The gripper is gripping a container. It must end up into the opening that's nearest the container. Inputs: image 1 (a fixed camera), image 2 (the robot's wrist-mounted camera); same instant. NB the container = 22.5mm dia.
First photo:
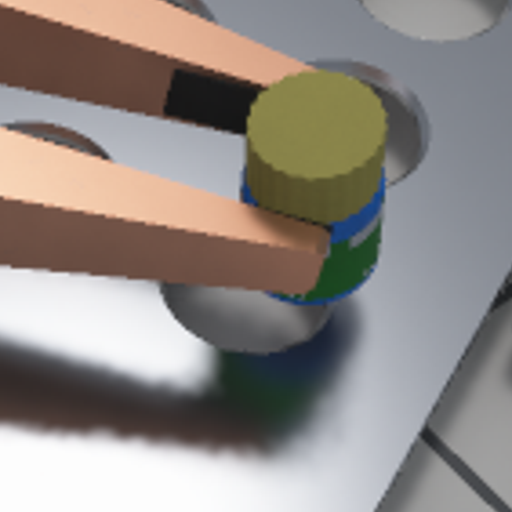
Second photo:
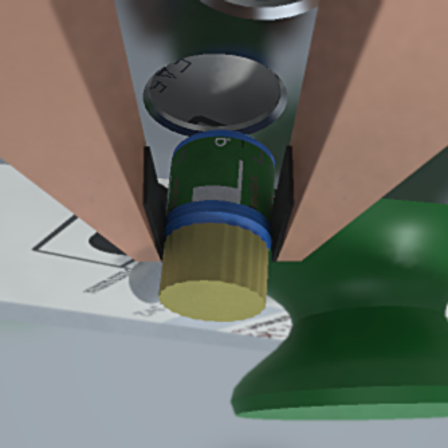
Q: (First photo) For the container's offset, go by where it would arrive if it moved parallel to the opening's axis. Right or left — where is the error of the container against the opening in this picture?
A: Right
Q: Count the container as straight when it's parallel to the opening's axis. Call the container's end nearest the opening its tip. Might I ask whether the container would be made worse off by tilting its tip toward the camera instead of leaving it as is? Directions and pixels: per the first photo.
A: No
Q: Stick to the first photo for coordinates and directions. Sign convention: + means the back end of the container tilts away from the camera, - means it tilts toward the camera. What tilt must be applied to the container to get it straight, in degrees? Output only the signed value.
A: +5
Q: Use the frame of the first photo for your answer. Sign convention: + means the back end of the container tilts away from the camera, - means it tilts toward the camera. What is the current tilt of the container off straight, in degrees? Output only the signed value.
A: -5
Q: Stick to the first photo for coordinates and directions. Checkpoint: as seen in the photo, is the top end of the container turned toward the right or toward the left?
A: left
